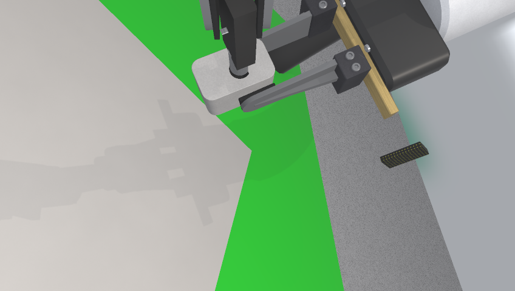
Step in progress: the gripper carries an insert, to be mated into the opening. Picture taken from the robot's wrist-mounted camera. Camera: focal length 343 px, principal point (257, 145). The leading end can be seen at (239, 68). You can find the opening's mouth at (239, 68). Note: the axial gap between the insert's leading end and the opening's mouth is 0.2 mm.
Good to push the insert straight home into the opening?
Yes. It's lined up and straight, so slide it straight in.
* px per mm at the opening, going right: 1.7
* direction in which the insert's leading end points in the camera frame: [-0.03, 0.22, 0.98]
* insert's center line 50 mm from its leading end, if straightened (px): (238, 20)
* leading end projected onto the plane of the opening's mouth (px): (239, 68)
